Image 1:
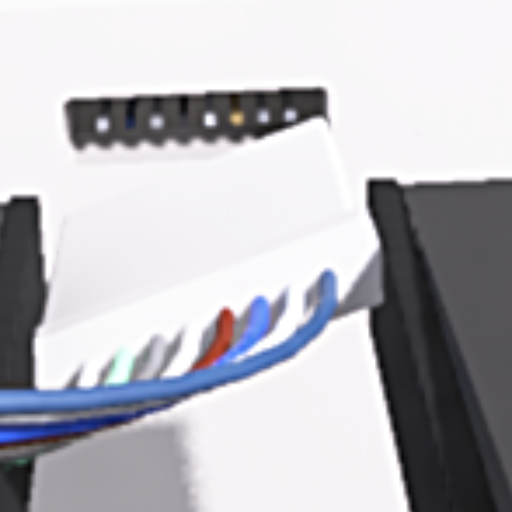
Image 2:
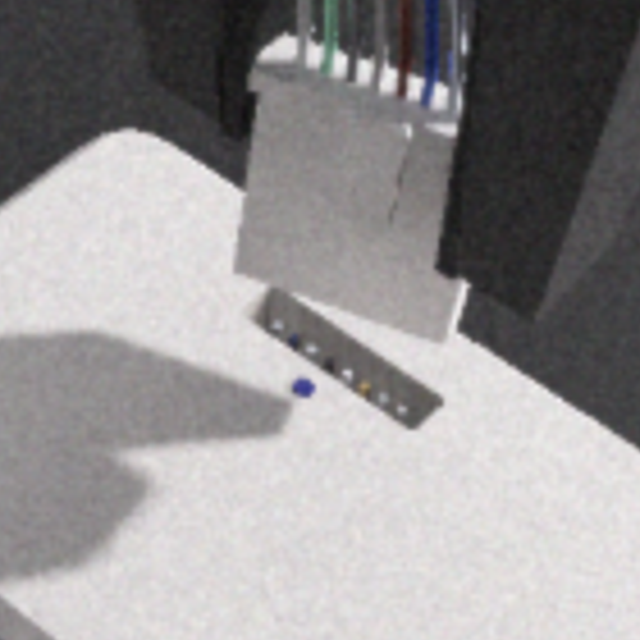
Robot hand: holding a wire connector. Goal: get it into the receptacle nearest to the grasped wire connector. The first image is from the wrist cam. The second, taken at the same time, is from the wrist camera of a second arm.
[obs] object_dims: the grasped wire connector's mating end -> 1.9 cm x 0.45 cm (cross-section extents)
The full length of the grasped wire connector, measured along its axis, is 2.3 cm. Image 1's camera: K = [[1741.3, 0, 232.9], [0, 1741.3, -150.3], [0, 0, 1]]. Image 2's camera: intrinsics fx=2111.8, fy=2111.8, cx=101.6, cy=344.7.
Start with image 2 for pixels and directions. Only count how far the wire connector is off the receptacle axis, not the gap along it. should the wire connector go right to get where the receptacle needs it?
yes

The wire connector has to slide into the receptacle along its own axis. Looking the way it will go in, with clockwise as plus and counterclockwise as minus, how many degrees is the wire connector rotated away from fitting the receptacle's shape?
-18.5°

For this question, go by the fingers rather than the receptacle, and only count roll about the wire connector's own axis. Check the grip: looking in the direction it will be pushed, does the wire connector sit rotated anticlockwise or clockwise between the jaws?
It sits rotated anticlockwise between the jaws.

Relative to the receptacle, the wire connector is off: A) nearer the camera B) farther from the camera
A

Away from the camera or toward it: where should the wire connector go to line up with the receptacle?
Away from it

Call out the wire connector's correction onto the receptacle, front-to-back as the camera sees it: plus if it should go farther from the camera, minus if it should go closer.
+2.0 mm
